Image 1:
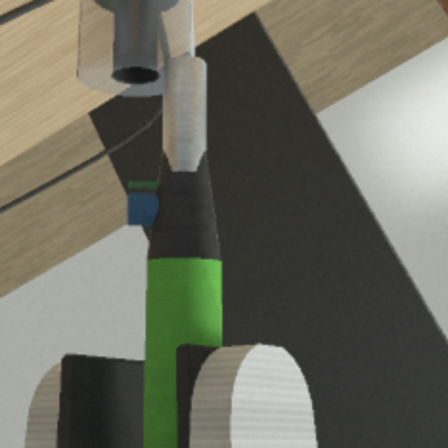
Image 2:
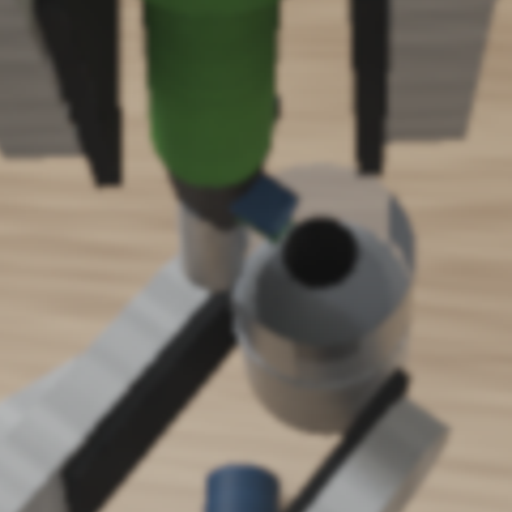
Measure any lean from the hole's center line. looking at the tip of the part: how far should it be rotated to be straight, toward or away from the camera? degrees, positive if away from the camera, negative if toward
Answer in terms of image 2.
+3°

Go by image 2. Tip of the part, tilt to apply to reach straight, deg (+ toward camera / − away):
-3°

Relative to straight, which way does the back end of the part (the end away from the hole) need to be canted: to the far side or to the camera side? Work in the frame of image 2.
Camera side

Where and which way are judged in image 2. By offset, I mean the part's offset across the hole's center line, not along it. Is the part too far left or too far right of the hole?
left

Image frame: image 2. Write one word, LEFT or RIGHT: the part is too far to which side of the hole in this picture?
LEFT

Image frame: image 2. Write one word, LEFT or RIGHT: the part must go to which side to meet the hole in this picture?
RIGHT

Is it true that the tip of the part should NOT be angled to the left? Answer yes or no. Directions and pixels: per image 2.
yes
